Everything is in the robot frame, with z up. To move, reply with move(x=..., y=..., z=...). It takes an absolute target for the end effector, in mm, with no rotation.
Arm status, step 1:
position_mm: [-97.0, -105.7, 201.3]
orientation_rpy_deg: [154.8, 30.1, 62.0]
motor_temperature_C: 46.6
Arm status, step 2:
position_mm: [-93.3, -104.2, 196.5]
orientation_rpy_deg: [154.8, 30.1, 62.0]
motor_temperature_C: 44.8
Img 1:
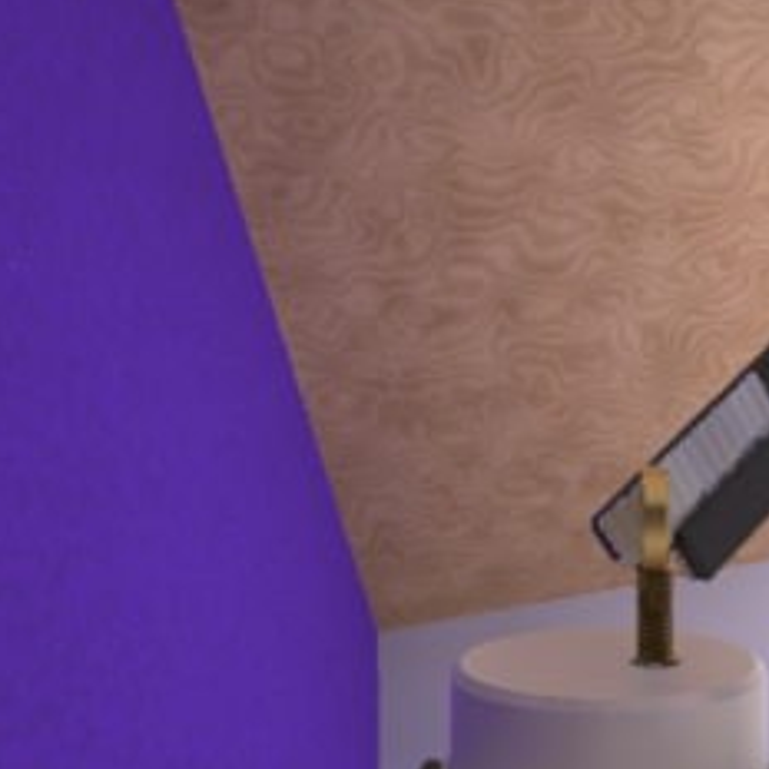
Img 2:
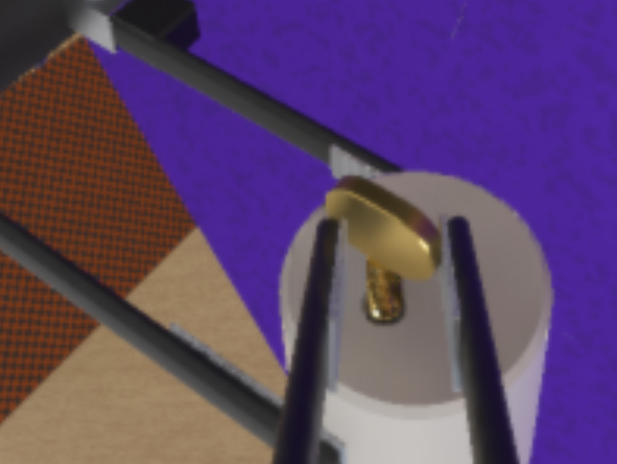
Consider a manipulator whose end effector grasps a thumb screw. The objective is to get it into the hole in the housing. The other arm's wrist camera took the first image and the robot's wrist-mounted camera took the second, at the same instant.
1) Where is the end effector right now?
[-93.3, -104.2, 196.5]

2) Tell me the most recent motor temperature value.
44.8 C
